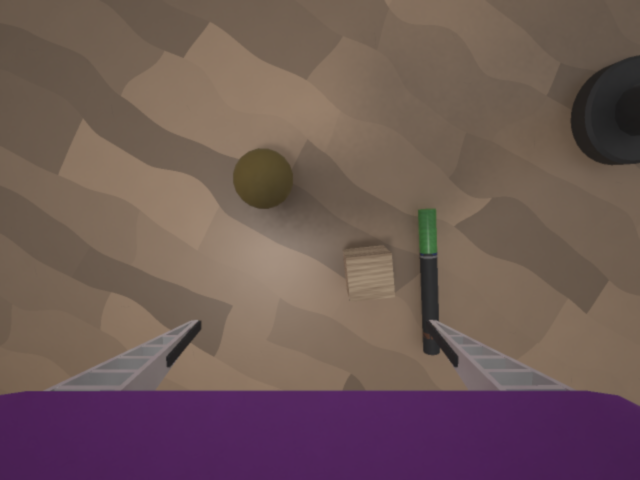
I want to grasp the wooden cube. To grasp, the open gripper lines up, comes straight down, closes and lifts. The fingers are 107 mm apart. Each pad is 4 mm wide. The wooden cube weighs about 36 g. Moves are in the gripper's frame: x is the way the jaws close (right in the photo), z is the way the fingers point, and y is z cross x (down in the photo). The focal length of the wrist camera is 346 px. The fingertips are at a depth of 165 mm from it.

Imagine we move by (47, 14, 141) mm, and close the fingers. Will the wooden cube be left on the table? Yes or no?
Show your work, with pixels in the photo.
Open fingertips: (308, 276) and (429, 276)
Their height above the table: 30 mm
Way in: clear.
The fingers overlap it by 10 mm from their tips.
Width at the pads: 39 mm
Once gripped, the pads press on it about 5° from head-on.
Weight: about 36 g
Center of mass: (367, 272), 2 mm horizontally from the middle of where it's gripped
The pads can hold that.
Answer: No

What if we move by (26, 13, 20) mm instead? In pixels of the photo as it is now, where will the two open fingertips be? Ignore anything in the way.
(263, 332) and (461, 332)

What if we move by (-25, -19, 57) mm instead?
(190, 259) and (360, 260)

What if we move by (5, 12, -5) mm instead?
(210, 352) and (439, 352)

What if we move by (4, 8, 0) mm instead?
(211, 339) and (434, 339)

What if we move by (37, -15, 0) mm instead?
(278, 295) and (505, 295)

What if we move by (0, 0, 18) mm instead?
(214, 311) and (416, 311)

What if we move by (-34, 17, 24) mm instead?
(156, 335) and (349, 335)

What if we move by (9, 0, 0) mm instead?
(220, 324) and (444, 324)
